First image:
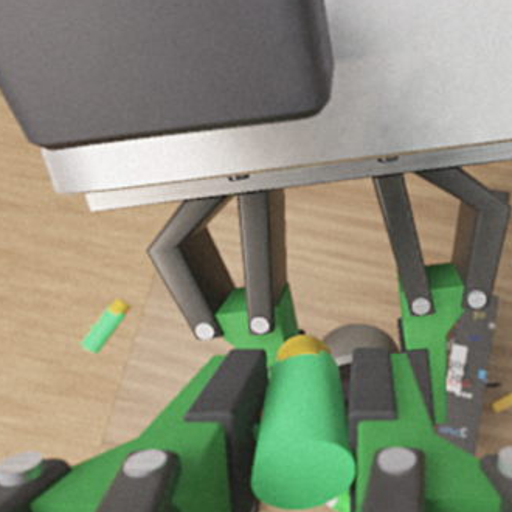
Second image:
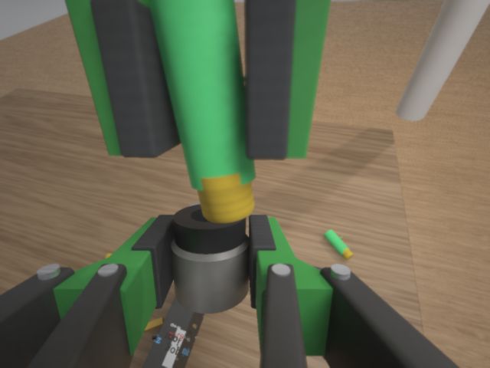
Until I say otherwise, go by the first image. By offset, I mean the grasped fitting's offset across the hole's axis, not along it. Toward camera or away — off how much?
25.7 mm toward the camera.
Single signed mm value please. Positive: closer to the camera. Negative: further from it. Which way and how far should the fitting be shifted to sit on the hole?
-25.7
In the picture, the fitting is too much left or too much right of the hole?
Too much left
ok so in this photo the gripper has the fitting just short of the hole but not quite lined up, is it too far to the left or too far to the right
too far to the left
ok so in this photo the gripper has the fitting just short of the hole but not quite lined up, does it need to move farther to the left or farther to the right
farther to the right
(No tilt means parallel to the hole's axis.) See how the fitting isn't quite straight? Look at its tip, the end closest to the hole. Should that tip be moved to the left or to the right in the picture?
Right
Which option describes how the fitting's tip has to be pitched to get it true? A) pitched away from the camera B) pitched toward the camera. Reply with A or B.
B
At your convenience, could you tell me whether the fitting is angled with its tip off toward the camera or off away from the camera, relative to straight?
Away
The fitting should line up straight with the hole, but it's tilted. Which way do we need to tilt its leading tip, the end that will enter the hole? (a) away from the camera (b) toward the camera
b
